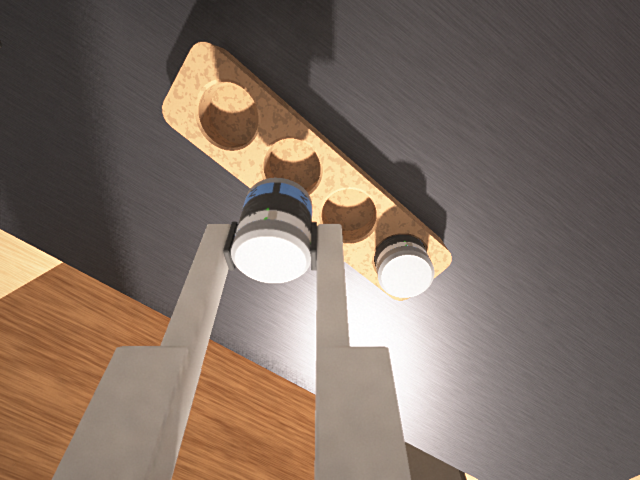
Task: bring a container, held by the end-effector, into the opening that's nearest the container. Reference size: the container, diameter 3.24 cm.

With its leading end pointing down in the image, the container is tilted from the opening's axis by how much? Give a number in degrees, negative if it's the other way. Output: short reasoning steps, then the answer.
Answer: Leading end at (279, 203)
30 mm back along its center line: (272, 247)
If it were straight, that would be at (264, 227)
The difference has a component of 22.3 px down in the image
At about 2.2 px/mm, that's 22.3 / 2.2 = 10.1 mm
Its rear end leans asin(10.1 / 30) = 20° that way, so its leading end points up in the image
Final answer: -20
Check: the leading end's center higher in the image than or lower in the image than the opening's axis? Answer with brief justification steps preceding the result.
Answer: Leading end at (279, 203), opening at (291, 169)
Gap along the axis ≈ 33.6 mm
Pushed straight in, it lands at (291, 185)
Its miss has a component of 16.1 px down in the image
Scale that way ≈ 1.7 px/mm
Offset = 16.1 / 1.7 = 9.5 mm
Final answer: Lower
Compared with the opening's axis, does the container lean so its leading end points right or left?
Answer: Left
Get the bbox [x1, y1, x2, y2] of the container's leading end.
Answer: [250, 179, 308, 224]
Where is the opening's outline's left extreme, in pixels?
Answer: (262, 168)
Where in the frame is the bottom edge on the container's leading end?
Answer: (282, 224)
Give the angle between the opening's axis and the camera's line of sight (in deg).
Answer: 16 degrees
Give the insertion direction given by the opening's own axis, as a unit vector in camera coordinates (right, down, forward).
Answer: [0.08, -0.43, 0.90]
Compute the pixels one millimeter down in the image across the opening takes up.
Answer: 1.7
